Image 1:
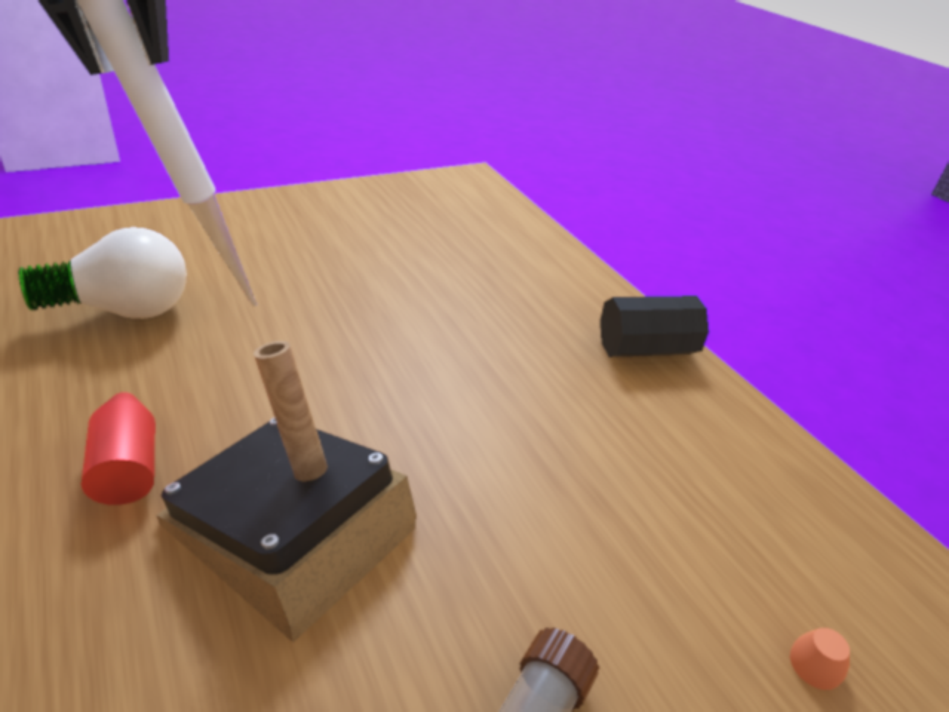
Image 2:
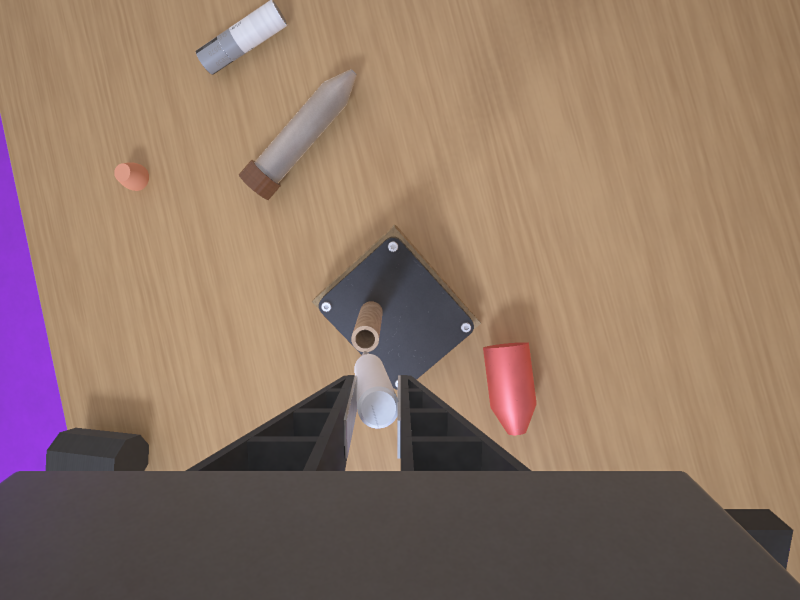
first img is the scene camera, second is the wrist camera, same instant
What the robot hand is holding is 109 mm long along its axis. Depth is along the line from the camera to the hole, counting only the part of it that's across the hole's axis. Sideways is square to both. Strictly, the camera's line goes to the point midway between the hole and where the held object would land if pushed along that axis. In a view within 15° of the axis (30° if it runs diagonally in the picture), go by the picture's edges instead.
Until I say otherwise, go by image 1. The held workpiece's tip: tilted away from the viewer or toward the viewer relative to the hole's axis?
Away
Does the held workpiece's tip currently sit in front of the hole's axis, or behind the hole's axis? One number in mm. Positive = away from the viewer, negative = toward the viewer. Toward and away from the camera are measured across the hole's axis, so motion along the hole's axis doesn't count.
1
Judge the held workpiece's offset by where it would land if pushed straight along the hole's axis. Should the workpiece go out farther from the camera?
No
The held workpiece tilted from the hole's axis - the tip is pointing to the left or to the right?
Right
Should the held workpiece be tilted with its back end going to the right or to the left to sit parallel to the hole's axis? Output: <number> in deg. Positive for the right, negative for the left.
7.7
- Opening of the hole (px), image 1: (271, 349)
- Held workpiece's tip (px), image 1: (254, 305)
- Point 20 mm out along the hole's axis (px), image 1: (256, 301)
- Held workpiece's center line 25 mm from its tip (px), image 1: (225, 247)
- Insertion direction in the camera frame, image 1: [0.15, 0.88, 0.45]
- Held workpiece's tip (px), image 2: (365, 352)
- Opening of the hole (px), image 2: (365, 339)
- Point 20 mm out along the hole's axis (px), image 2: (362, 351)
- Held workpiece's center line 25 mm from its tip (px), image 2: (367, 360)
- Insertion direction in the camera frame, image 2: [0.00, -0.21, 0.98]
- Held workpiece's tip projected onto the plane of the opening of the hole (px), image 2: (367, 341)
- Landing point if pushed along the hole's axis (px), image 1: (268, 348)
